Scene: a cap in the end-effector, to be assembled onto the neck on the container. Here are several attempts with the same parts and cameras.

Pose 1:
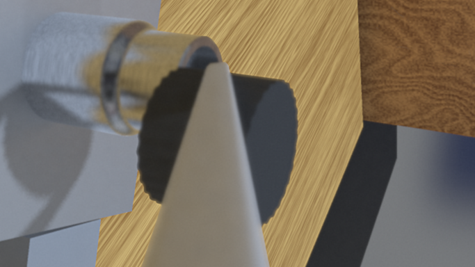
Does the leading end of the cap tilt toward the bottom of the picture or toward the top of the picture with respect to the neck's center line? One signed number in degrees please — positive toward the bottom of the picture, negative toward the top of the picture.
0

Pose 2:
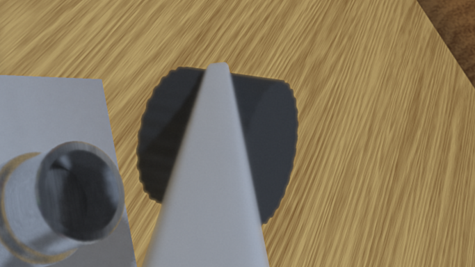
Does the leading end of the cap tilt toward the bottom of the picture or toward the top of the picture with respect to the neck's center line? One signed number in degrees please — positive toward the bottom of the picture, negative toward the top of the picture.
-29

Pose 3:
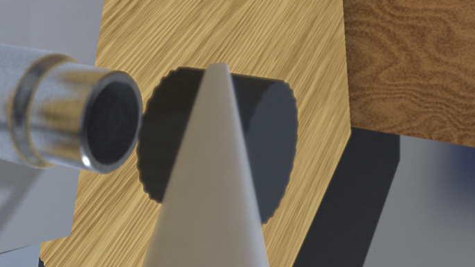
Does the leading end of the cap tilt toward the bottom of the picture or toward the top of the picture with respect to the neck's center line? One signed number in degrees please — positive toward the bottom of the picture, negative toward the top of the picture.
0

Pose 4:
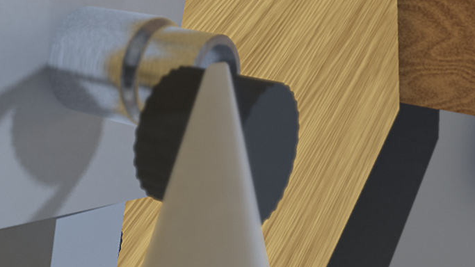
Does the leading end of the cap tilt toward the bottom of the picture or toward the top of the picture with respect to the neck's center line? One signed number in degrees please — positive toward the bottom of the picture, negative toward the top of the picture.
0

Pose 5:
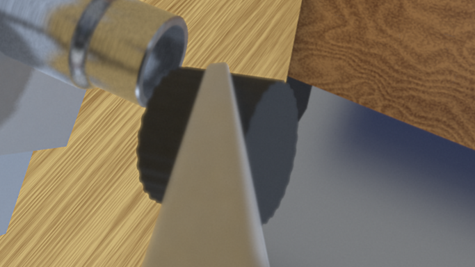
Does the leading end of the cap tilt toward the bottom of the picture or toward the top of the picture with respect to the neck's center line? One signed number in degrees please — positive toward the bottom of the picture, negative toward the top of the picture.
+12

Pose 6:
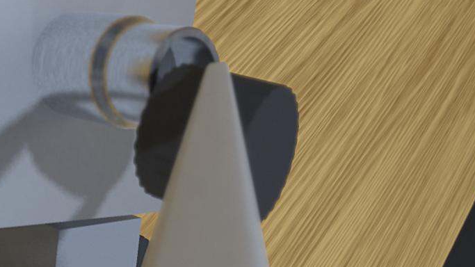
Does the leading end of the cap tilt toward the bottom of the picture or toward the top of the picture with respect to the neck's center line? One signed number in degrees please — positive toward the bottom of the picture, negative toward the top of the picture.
-5
